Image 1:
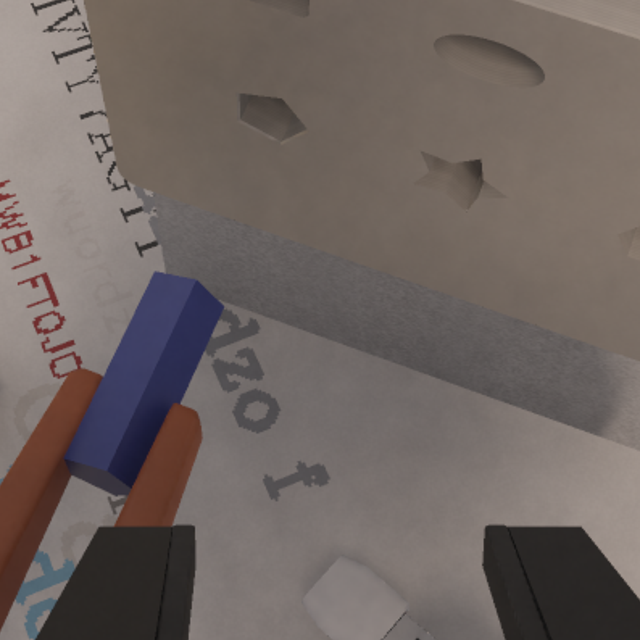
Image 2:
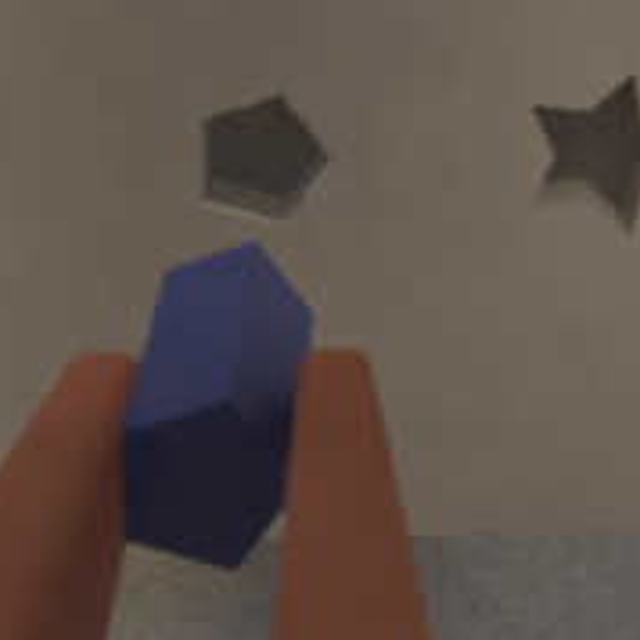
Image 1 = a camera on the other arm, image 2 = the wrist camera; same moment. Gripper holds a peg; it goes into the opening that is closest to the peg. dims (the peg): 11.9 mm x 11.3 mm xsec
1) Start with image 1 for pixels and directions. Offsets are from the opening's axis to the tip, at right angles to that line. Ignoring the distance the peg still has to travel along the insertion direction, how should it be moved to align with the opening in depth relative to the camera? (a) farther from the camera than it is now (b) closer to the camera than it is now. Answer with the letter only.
b

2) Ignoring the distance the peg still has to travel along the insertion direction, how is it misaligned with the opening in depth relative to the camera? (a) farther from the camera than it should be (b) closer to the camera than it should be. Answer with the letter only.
a
